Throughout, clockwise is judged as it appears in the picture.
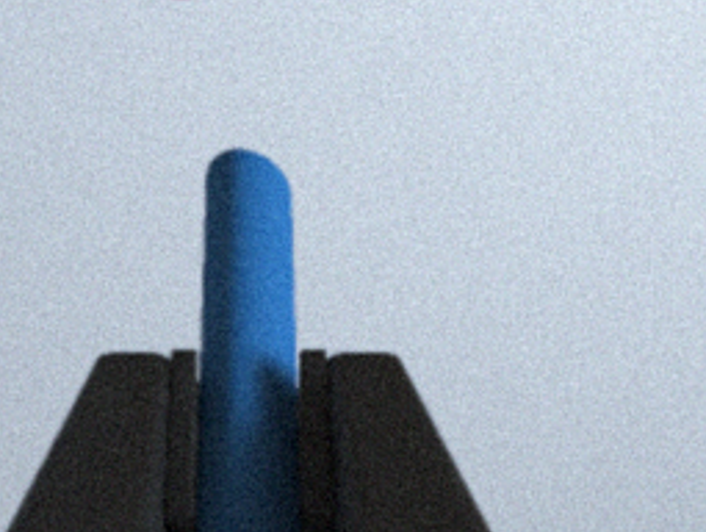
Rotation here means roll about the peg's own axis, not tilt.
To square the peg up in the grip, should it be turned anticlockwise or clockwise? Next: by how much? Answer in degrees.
Clockwise, 24°
